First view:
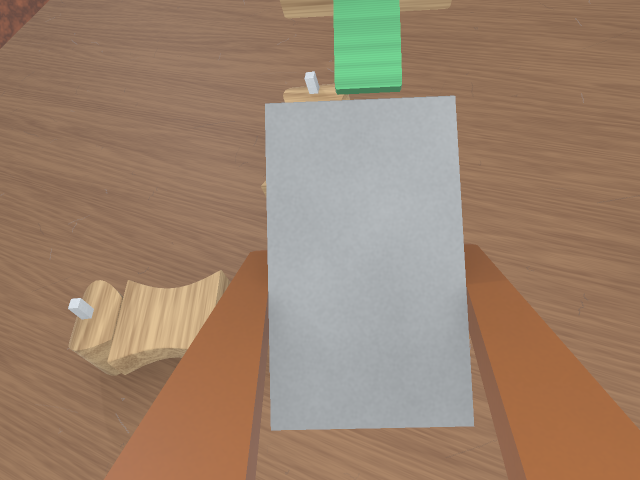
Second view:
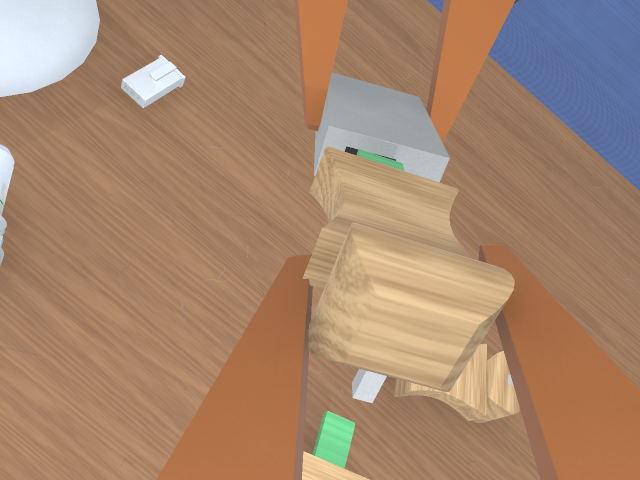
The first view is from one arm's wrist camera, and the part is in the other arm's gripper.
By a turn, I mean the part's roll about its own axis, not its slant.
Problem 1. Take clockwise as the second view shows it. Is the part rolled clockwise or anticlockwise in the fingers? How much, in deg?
24.0° clockwise
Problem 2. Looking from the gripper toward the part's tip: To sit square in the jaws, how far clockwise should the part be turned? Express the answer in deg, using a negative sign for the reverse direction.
-24.0
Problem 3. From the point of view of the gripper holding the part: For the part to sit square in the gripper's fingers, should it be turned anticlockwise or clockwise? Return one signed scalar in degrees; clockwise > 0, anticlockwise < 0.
-24.0
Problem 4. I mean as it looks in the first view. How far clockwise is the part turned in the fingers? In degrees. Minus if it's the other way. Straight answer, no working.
-24.0
